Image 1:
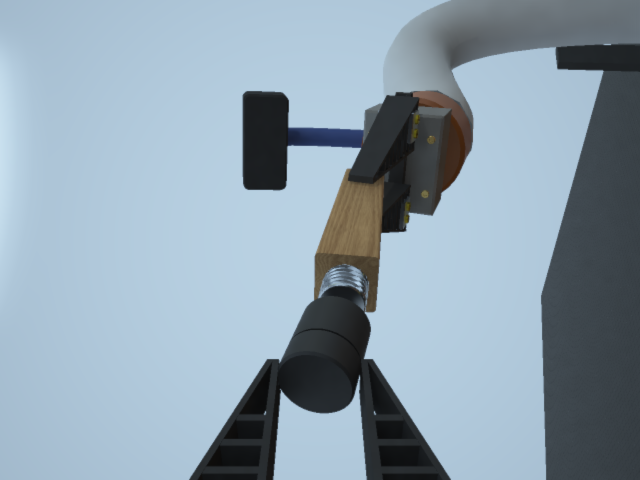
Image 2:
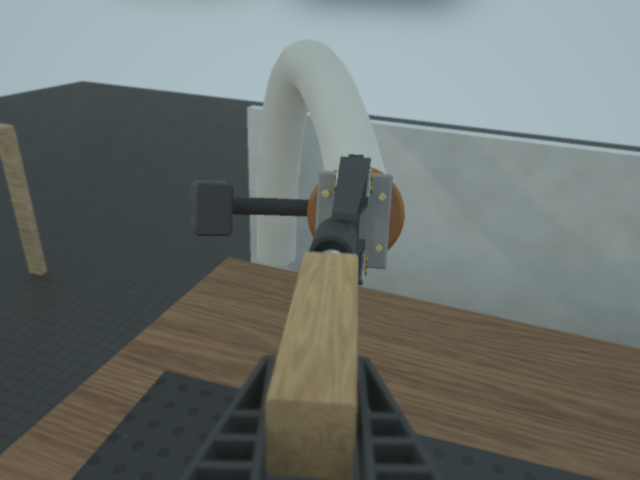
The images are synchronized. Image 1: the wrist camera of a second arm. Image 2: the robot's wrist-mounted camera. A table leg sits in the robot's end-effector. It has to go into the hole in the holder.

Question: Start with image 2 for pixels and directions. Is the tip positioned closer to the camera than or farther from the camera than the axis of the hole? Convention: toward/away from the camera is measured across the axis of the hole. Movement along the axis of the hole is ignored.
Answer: closer
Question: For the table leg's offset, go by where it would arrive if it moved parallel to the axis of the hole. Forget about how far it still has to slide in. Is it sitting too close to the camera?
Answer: Yes
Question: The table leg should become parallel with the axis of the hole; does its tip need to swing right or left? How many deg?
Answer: right, 2 degrees
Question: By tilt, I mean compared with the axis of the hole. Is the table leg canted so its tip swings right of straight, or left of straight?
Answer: Left
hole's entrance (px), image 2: [330, 256]
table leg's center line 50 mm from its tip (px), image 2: [325, 315]
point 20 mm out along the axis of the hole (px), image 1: [349, 288]
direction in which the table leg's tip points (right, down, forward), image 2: [0.06, -0.29, 0.96]
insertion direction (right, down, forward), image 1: [-0.25, 0.46, -0.85]
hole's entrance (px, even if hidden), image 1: [336, 325]
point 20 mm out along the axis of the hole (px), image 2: [325, 276]
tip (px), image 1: [341, 305]
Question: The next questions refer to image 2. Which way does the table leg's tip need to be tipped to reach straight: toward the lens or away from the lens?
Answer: Toward the lens, by 7°.
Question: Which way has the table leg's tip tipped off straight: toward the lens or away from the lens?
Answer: Away from the lens, by 7°.
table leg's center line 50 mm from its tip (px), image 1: [354, 239]
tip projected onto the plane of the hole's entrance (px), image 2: [334, 254]
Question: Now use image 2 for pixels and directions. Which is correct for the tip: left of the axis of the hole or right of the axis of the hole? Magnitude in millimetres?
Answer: right, 1 mm
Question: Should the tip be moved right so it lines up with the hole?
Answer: no
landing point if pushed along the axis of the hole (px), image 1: [332, 329]
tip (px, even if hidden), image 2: [331, 266]
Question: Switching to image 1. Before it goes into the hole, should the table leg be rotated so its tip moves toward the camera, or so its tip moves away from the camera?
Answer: It should be rotated so its tip moves away from the camera.
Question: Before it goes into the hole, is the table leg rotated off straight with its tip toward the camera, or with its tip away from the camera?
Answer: It's rotated with its tip toward the camera.
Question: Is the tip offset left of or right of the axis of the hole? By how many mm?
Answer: left, 1 mm
